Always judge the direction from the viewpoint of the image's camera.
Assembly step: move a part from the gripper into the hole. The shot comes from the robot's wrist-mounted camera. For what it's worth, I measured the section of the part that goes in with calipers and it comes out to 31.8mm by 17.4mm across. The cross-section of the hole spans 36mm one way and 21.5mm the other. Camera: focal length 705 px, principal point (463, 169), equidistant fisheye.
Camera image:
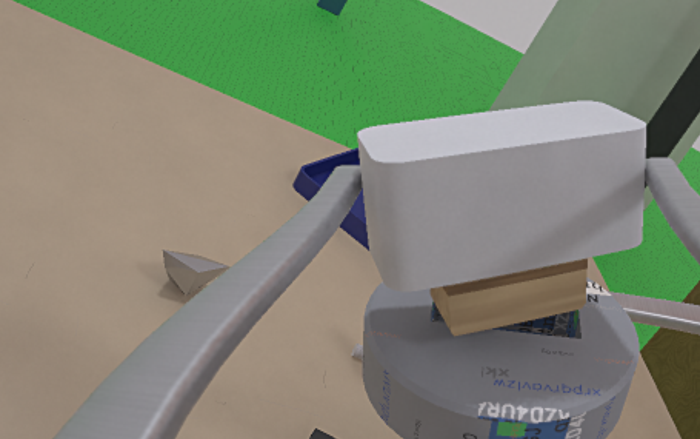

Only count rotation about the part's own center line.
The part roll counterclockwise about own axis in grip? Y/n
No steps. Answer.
Yes
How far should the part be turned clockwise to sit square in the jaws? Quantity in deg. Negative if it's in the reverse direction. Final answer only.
21
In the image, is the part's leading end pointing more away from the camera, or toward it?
Away
